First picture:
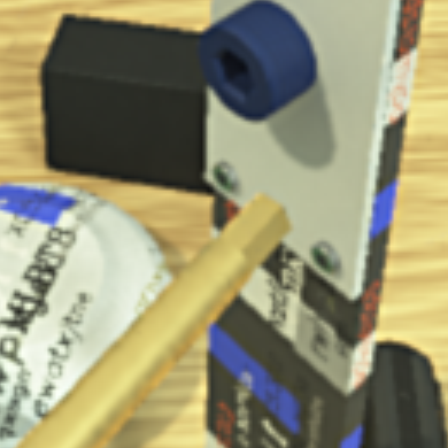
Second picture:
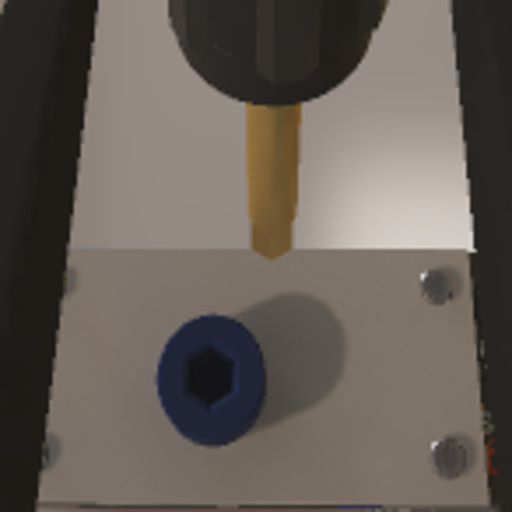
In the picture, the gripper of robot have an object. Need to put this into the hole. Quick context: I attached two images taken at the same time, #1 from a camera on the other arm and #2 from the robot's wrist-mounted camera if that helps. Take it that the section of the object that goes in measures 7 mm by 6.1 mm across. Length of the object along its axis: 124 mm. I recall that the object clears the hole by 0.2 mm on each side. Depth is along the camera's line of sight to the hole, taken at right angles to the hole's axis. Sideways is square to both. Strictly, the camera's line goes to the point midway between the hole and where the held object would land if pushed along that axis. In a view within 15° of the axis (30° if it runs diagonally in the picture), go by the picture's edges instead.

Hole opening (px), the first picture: [233, 74]
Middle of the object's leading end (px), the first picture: [272, 212]
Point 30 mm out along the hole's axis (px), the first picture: [71, 177]
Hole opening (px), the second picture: [211, 374]
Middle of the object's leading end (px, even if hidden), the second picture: [271, 237]
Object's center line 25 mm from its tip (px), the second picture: [272, 157]
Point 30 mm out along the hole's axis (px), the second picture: [197, 337]
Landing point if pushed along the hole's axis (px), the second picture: [272, 250]
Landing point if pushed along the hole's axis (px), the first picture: [314, 181]

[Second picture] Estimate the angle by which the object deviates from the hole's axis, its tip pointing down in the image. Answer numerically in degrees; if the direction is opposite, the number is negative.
9

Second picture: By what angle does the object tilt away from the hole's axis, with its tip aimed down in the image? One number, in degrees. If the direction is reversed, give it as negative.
9

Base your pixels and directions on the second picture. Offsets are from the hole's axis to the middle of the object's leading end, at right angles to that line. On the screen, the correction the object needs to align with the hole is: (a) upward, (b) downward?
(b) downward

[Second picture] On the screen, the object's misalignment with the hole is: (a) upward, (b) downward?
(a) upward

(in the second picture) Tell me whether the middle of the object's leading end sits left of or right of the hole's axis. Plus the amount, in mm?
8.7 mm right

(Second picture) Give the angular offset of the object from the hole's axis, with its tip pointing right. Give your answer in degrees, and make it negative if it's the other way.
-1

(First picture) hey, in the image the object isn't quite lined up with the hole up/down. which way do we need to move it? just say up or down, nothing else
up

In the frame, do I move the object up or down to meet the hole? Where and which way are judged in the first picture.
up
